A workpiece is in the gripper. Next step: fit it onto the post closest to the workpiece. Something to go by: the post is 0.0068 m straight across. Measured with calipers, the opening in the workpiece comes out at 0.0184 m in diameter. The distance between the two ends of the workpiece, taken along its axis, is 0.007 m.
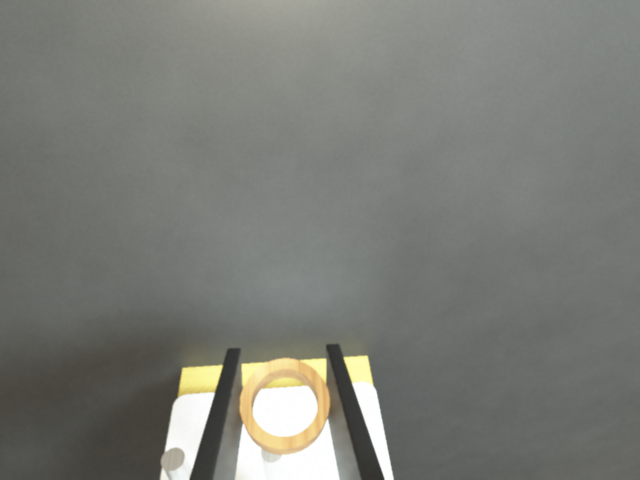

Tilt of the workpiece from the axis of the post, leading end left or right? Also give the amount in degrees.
0.0°
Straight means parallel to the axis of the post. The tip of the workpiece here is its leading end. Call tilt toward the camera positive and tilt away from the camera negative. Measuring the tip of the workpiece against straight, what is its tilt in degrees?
-10.7°
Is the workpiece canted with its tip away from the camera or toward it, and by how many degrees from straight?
Tip away from the camera, 10.7°
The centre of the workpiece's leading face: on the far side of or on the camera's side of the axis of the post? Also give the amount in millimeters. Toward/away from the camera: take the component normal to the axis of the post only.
Far side, 6 mm
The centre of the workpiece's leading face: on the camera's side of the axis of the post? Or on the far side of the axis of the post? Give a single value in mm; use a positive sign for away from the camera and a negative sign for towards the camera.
6
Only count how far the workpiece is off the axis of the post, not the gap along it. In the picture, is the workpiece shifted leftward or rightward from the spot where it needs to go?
It's shifted rightward.
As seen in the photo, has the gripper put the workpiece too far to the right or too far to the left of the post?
It has put it too far to the right.
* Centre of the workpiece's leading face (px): (285, 409)
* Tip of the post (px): (272, 451)
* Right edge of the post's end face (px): (283, 449)
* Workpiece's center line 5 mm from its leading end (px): (285, 403)
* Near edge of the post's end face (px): (273, 462)
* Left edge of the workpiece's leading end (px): (242, 415)
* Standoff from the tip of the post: 11 mm
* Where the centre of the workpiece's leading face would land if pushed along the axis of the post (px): (286, 427)
